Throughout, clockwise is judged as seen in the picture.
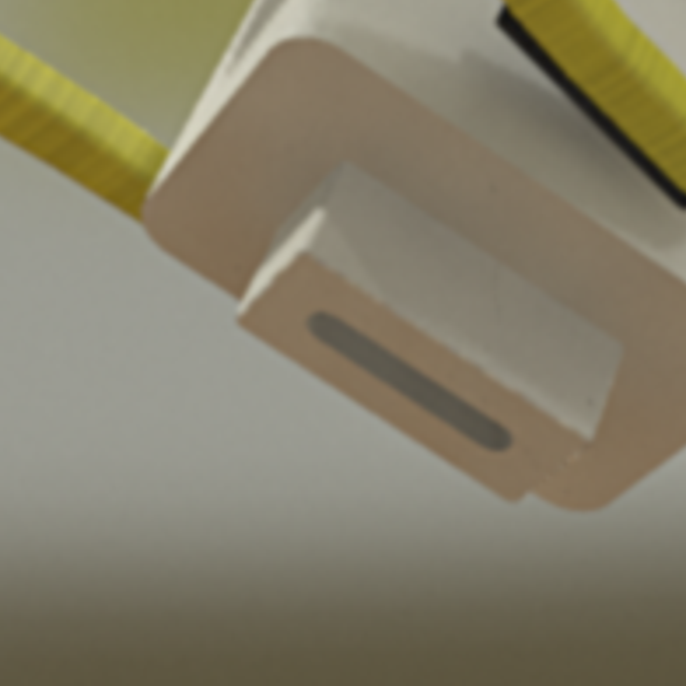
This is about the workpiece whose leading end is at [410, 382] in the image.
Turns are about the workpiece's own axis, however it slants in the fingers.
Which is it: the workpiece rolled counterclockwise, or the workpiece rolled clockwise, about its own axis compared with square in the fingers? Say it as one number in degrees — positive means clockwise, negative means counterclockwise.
-12
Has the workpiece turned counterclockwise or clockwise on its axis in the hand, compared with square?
Counterclockwise
